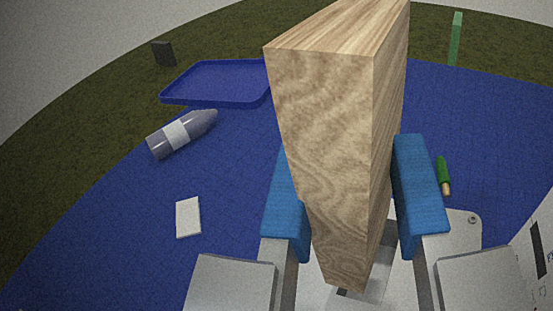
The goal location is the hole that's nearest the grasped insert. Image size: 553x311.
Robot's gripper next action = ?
Move the grasped insert 5.7 mm right. Then push it straight in.

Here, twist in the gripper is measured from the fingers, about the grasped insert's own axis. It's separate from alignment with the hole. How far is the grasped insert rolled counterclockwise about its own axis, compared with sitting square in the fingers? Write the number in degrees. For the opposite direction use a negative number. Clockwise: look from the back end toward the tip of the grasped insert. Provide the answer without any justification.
-19
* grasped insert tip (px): (360, 245)
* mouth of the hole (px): (372, 256)
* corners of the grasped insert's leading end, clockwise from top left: (357, 204), (388, 211), (363, 294), (325, 283)
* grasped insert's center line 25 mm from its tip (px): (360, 215)
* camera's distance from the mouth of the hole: 12.9 cm
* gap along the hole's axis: 13.3 mm
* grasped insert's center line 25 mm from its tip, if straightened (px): (359, 215)
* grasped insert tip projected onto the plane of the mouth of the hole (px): (360, 257)
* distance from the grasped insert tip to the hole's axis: 5.7 mm
